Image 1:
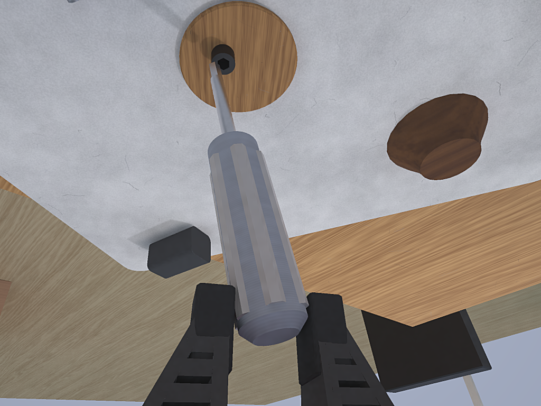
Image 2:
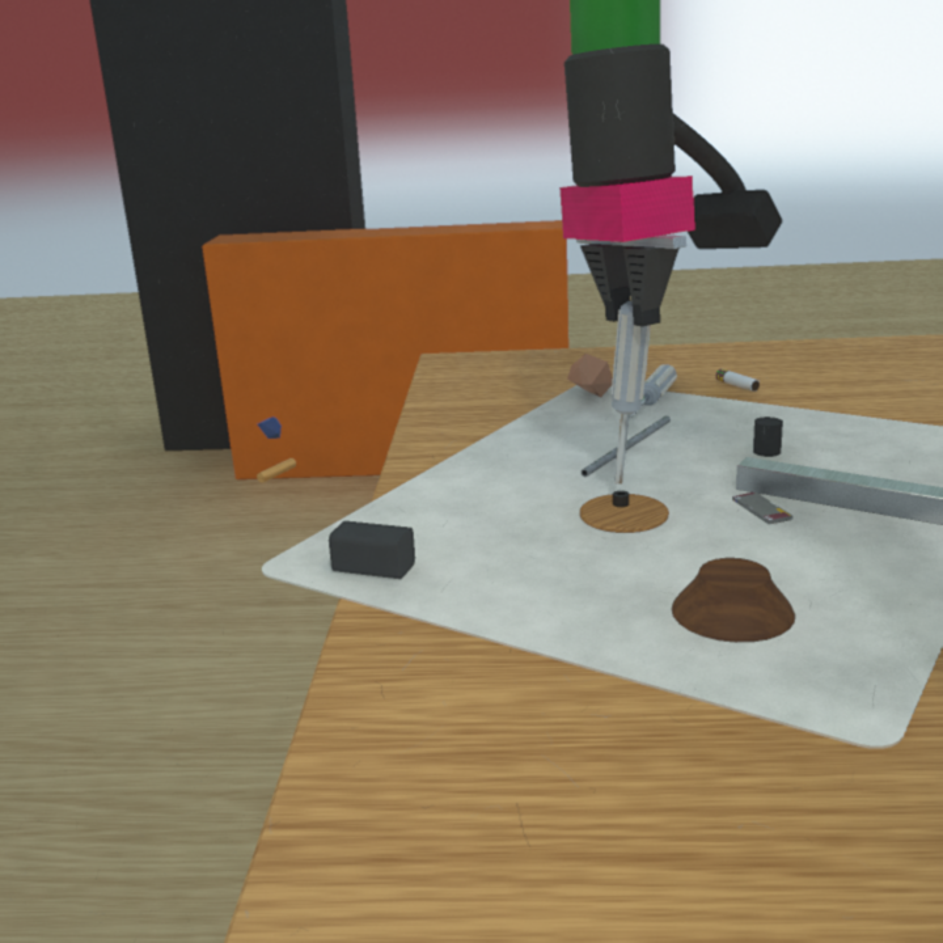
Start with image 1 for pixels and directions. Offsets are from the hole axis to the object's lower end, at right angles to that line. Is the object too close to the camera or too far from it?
Too close

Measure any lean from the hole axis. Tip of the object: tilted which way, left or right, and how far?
7° to the left

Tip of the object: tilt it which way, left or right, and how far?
7° to the right

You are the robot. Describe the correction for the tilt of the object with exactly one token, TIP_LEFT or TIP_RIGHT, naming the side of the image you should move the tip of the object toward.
TIP_RIGHT

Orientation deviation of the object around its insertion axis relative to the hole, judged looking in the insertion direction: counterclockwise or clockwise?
clockwise

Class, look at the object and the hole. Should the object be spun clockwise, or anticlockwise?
anticlockwise

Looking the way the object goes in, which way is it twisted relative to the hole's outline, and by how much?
Clockwise, 9°

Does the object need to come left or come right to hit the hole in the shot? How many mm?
Right, 4.3 mm
